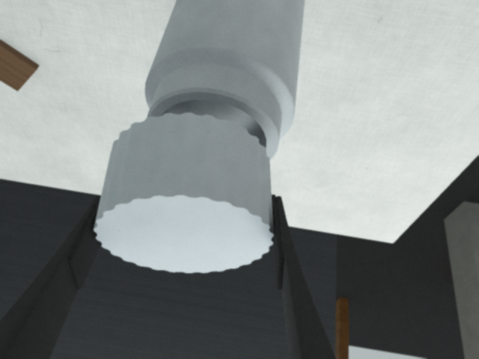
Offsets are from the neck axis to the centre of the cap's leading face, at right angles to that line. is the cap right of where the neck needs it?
no
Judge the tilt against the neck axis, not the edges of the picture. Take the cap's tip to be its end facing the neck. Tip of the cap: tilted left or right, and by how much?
Left by 8°
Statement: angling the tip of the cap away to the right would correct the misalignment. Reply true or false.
true
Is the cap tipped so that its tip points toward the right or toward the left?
Its tip points toward the left.
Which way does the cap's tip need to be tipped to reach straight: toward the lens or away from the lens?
Toward the lens, by 2°.
